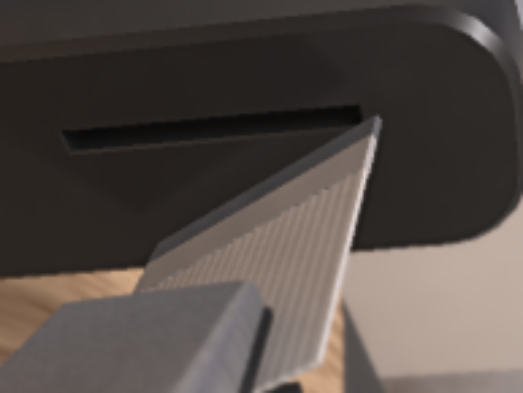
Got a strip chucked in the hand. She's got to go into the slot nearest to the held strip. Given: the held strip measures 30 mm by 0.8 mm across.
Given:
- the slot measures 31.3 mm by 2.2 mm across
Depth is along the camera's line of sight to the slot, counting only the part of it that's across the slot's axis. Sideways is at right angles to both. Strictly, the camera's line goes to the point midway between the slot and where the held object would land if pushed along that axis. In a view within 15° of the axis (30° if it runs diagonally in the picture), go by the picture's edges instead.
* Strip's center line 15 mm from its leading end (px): [228, 272]
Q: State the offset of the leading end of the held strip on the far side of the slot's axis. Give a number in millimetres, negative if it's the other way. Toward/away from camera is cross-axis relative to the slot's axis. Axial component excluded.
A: 1.4
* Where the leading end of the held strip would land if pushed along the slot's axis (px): [268, 172]
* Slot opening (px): [210, 130]
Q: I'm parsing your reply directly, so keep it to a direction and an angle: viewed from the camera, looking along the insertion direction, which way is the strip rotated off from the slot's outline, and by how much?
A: counterclockwise 25°
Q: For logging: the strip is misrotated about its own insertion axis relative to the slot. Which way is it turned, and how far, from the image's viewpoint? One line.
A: counterclockwise 25 degrees
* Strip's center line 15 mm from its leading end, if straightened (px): [229, 272]
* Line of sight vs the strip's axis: 34 degrees
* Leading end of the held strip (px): [262, 186]
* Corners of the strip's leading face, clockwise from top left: [160, 241], [372, 116], [378, 123], [166, 247]
